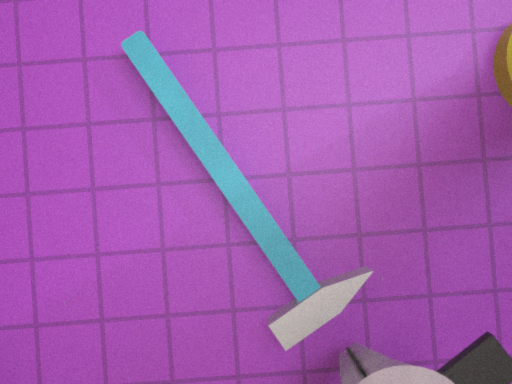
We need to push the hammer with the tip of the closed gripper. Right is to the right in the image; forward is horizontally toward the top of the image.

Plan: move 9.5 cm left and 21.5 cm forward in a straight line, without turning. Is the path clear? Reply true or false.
false
